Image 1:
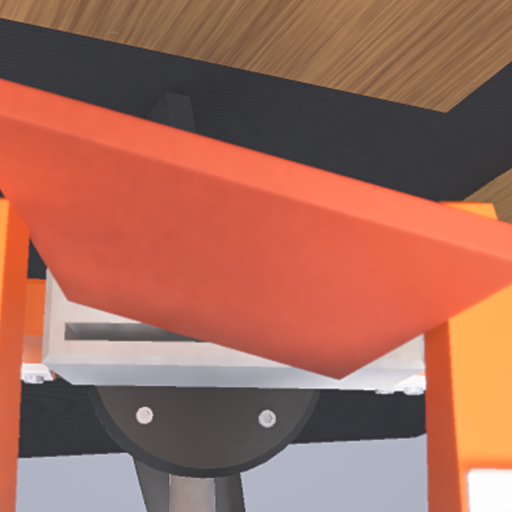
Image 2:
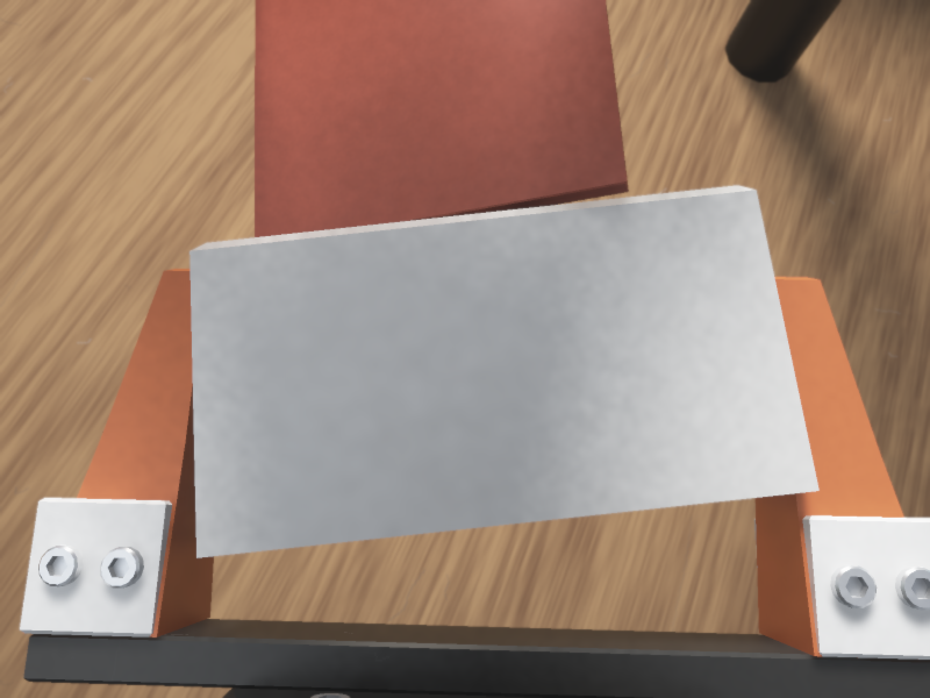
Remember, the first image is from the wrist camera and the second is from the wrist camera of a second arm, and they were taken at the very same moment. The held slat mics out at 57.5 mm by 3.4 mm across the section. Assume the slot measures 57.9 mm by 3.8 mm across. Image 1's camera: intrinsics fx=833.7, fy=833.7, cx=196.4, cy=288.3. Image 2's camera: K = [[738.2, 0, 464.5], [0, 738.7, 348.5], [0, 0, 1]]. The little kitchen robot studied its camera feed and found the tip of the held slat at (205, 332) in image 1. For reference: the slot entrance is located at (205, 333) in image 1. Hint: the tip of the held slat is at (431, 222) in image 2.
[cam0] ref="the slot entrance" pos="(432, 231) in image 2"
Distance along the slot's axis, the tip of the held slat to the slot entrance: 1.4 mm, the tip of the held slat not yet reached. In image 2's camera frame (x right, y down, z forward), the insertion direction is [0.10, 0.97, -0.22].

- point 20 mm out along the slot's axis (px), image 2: (420, 110)
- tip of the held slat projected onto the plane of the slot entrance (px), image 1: (205, 333)
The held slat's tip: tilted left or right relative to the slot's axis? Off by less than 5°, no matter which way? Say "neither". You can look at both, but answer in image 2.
neither
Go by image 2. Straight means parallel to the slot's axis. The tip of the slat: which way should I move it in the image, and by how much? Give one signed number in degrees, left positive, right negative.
-2°
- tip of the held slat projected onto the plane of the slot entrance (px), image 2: (432, 230)
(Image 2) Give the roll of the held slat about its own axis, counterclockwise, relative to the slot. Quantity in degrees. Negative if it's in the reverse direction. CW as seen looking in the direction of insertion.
-15
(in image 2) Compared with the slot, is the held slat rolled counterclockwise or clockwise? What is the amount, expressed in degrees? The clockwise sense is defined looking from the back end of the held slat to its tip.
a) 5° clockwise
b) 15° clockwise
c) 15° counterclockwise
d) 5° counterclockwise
b
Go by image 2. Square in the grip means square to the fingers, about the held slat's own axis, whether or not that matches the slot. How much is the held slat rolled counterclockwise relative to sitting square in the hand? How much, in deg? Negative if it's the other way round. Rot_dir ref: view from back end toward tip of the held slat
-15
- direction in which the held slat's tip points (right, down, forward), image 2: [0.06, 0.97, -0.22]
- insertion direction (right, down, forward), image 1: [0.01, 0.22, 0.98]
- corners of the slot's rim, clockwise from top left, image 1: (65, 321), (346, 326), (346, 344), (64, 340)
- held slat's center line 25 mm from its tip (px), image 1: (210, 309)
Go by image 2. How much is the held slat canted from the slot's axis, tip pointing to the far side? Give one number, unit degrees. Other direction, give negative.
0
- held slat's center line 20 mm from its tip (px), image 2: (424, 101)
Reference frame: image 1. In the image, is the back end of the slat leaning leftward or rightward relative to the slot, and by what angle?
Rightward, 2°
